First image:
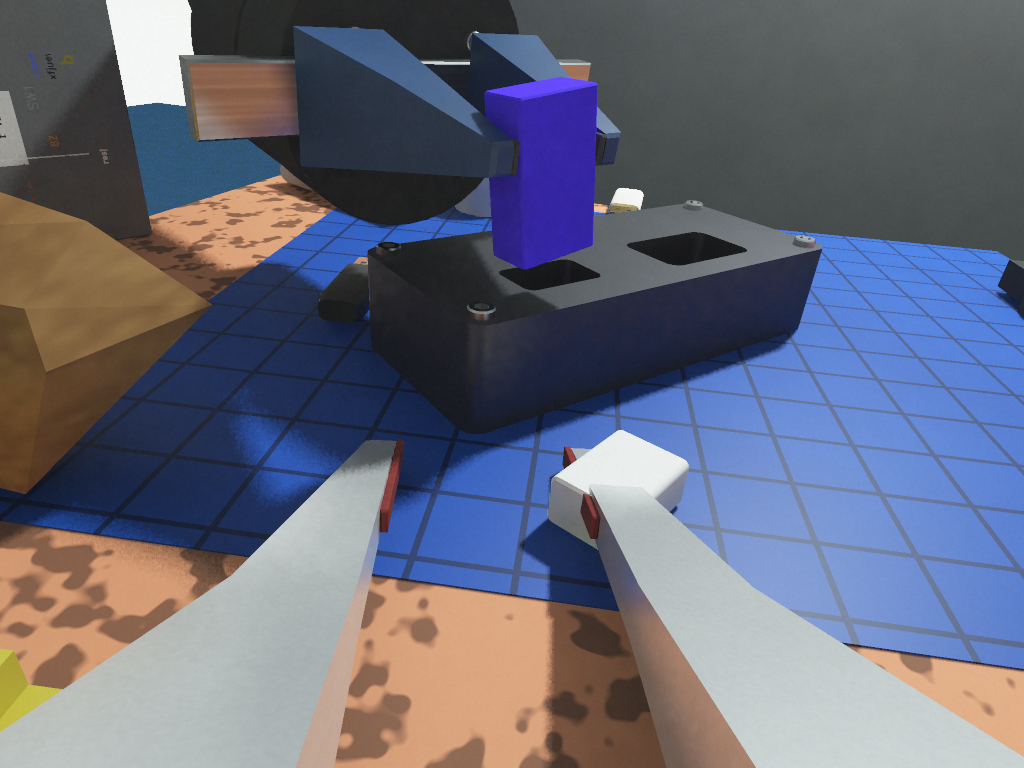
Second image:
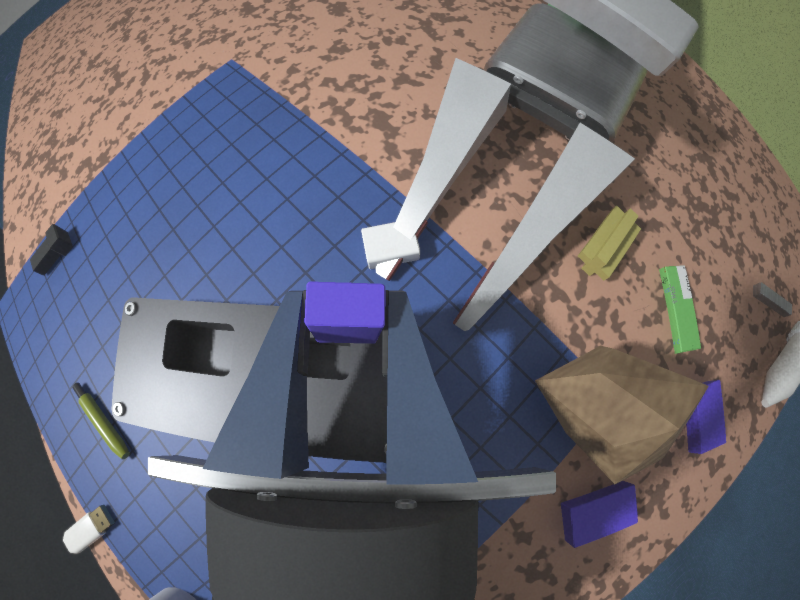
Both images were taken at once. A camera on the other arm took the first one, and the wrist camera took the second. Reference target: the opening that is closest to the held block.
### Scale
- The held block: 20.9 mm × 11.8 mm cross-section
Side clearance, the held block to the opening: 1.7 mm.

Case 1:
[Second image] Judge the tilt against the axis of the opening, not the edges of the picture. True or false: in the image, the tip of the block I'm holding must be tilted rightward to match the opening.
True
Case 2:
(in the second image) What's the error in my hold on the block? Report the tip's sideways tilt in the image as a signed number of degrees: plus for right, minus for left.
-7°
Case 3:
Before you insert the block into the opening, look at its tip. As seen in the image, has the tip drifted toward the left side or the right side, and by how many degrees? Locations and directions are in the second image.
The left side, 7 degrees
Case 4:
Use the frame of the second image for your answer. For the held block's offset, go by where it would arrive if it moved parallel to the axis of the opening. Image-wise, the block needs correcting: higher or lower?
Lower
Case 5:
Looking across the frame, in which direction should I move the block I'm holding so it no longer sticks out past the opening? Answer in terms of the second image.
To the left.
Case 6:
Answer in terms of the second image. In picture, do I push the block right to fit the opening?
No
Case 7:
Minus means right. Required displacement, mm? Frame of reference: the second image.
12.2 mm
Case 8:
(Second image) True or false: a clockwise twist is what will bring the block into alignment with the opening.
True
